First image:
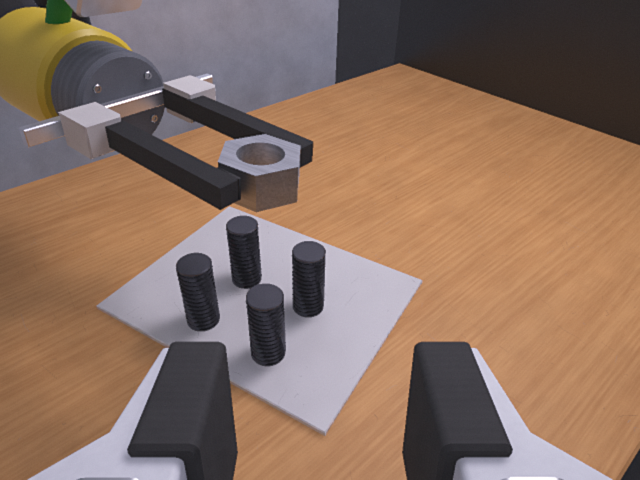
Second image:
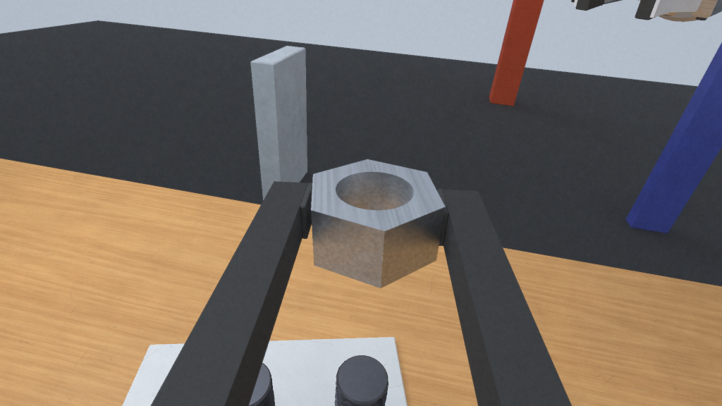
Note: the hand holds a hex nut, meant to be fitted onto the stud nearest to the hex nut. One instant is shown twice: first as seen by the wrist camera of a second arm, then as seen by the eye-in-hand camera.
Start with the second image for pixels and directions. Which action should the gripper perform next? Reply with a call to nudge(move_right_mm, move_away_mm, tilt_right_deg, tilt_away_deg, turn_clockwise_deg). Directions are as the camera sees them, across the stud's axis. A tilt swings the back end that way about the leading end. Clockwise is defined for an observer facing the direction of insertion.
nudge(1.8, -0.6, 2, -1, 0)
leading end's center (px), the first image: [261, 188]
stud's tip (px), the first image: [264, 295]
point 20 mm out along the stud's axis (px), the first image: [263, 271]
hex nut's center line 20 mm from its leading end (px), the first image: [260, 154]
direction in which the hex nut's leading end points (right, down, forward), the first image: [-0.06, 0.80, 0.60]
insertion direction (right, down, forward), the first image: [-0.02, 0.79, 0.62]
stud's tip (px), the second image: [362, 377]
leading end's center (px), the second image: [372, 242]
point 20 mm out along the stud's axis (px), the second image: [365, 348]
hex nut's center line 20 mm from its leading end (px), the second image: [374, 190]
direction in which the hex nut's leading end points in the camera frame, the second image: [-0.03, 0.86, 0.51]
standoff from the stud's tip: 76 mm
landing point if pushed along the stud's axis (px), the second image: [358, 375]
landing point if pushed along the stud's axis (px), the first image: [267, 294]
